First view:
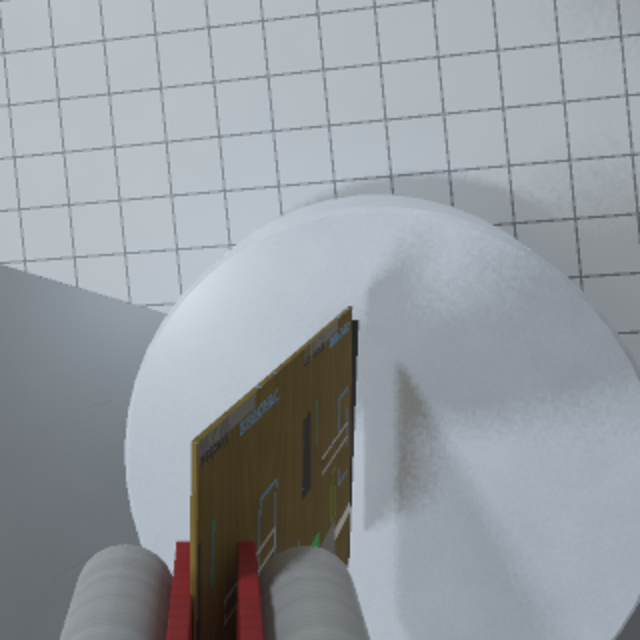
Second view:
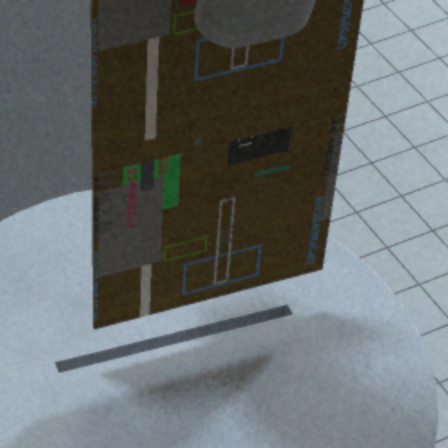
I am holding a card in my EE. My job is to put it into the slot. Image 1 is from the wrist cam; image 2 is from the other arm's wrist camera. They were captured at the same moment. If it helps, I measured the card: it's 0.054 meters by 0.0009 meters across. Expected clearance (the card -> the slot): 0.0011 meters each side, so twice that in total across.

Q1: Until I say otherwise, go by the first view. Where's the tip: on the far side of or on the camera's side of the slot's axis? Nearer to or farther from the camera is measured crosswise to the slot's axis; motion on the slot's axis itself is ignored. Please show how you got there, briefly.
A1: The first view: tip at (348,433), slot at (346,443)
The second view: tip at (209,298), slot at (174,338)
Let g be the gap along the axis, d the offset away from the first view's camera, and s the offset to the right in the first view
s ≈ 0.3 mm
In the first view it looks -2.0 mm out along the axis: 0.34 g + 0.94 d = -2.0
In the second view it looks 9.6 mm out along the axis: 0.64 g - 0.35 d - 0.68 s = 9.6
Solving: g = 11.8 mm, d = -6.4 mm
Answer: Camera's side
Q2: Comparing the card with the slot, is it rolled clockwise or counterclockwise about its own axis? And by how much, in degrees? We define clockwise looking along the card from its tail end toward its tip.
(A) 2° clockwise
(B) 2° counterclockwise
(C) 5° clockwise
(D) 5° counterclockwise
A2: B
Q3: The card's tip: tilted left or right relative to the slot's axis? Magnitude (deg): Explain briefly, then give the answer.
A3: Tip at (348,433)
50 mm back along its center line: (280,537)
If it were straight, that would be at (341,548)
The difference has a component of 61.4 px left
At about 6.58 px/mm, that's 61.4 / 6.58 = 9.3 mm
Its tail end leans asin(9.3 / 50) = 11° that way, so its tip points right
Answer: 11° right
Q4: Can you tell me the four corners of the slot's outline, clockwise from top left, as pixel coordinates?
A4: (344,318), (358,320), (349,567), (334,566)
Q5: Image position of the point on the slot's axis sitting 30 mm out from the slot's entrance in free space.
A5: (342,501)
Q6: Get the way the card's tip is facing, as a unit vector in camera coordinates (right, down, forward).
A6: [0.35, -0.01, 0.93]
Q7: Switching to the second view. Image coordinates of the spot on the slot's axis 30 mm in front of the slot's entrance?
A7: (190,245)
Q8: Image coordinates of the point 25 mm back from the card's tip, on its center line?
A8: (216,202)
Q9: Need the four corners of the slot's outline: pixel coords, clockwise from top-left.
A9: (54,362), (287,304), (293,314), (58,373)
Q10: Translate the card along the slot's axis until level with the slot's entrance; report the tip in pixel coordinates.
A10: (202,333)
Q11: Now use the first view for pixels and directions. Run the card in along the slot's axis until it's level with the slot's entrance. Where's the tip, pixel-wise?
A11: (350,415)
